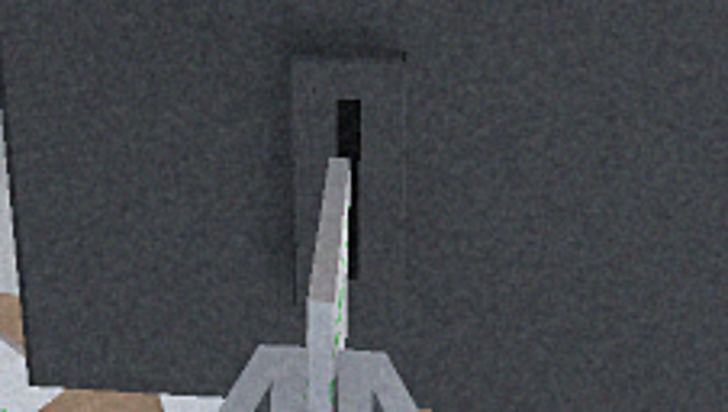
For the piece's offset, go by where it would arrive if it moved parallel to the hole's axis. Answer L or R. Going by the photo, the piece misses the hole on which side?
L
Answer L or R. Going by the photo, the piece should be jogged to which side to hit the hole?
R
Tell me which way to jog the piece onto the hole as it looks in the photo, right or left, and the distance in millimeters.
Right, 1.1 millimeters
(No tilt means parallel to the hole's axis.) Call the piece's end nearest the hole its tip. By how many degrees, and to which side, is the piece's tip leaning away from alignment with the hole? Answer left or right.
2.2 degrees, right
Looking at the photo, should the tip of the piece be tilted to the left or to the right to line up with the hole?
To the left.
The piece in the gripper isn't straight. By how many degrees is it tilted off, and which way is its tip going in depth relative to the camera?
21.0°, tip away from the camera
